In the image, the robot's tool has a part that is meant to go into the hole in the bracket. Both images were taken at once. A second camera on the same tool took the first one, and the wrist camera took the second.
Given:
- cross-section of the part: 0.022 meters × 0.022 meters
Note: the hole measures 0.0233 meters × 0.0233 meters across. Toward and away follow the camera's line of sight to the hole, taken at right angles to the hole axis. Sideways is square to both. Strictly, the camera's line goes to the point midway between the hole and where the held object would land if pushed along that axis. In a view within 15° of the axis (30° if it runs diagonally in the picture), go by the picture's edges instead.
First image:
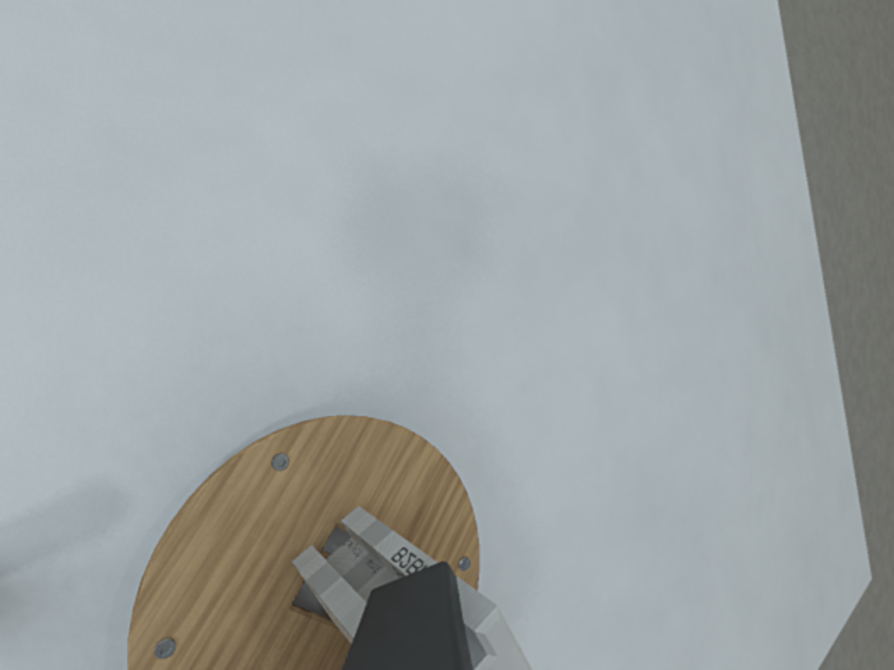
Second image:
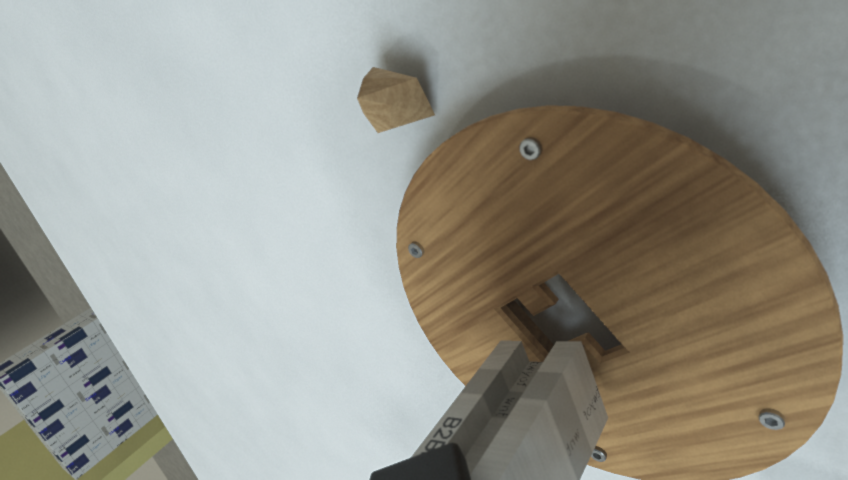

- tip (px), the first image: [343, 560]
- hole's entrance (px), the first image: [347, 580]
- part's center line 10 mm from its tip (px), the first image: [358, 575]
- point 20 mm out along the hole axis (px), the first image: [378, 607]
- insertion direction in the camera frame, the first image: [-0.57, 0.03, 0.82]
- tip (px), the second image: [554, 375]
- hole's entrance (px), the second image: [557, 328]
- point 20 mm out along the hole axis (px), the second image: [521, 382]
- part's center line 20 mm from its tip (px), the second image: [520, 431]
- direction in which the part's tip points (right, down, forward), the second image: [0.55, -0.46, 0.70]
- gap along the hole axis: 6 mm
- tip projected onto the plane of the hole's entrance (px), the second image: [564, 358]
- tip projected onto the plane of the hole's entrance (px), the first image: [334, 553]
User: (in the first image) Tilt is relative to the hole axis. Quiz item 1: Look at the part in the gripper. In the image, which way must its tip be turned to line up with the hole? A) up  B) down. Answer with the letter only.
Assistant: B
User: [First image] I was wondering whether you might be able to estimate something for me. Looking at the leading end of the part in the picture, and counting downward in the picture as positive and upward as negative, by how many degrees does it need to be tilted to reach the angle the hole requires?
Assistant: +3°
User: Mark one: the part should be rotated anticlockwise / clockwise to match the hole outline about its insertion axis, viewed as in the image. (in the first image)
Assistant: anticlockwise
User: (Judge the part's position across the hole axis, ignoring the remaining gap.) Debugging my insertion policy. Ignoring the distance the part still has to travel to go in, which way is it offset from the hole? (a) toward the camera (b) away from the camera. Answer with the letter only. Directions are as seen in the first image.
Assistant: a
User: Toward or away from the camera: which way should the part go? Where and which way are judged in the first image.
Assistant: Away from the camera
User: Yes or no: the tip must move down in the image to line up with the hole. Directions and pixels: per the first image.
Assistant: yes
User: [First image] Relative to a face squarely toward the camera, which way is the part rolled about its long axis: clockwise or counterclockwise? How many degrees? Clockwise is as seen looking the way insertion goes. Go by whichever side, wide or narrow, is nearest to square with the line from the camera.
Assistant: 10° clockwise
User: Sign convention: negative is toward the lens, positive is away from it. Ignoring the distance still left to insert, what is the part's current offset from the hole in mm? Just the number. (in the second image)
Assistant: 8
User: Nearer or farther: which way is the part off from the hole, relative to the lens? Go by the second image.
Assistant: Farther
